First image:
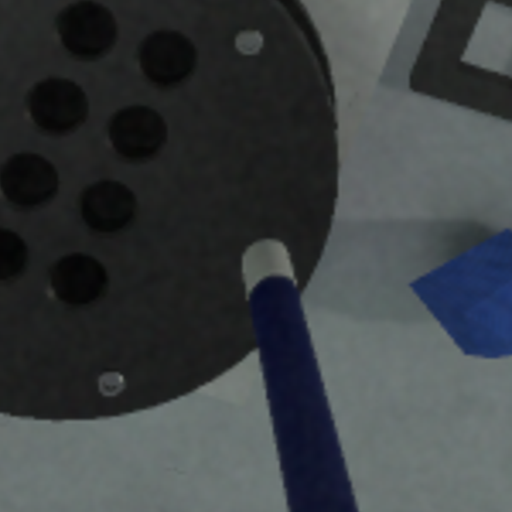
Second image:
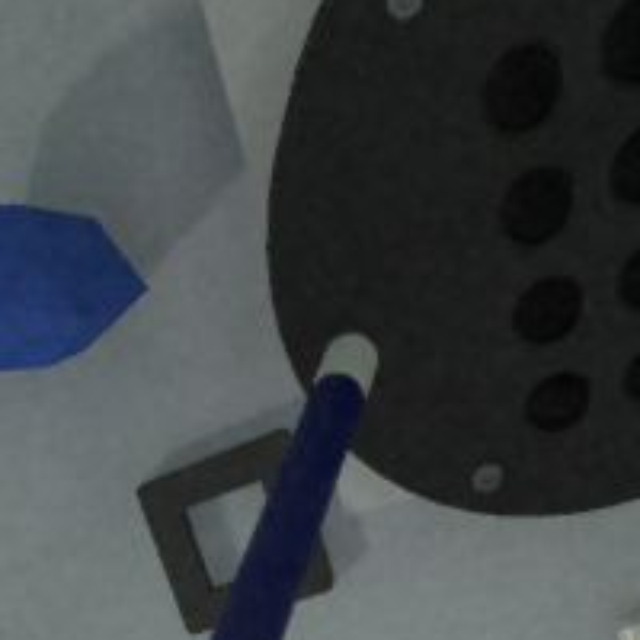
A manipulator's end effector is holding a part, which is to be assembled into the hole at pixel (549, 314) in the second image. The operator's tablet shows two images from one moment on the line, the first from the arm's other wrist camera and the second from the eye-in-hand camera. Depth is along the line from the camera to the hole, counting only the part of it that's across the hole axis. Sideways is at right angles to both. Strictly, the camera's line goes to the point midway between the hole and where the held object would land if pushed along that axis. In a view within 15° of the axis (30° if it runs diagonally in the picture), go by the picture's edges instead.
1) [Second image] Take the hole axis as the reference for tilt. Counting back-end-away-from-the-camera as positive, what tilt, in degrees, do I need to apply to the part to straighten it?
-2 degrees
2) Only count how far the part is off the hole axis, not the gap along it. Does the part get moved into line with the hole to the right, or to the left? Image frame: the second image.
right
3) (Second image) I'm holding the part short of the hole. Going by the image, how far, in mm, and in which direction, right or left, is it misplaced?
29 mm, left
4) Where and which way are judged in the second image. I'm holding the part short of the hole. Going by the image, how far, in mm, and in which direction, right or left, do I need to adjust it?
29 mm, right
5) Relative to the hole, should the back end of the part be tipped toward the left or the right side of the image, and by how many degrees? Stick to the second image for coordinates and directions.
Toward the right side, 10 degrees
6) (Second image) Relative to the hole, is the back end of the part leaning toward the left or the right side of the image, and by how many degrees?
Toward the left side, 10 degrees
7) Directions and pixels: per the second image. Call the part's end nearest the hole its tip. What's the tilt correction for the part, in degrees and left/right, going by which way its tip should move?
10° left
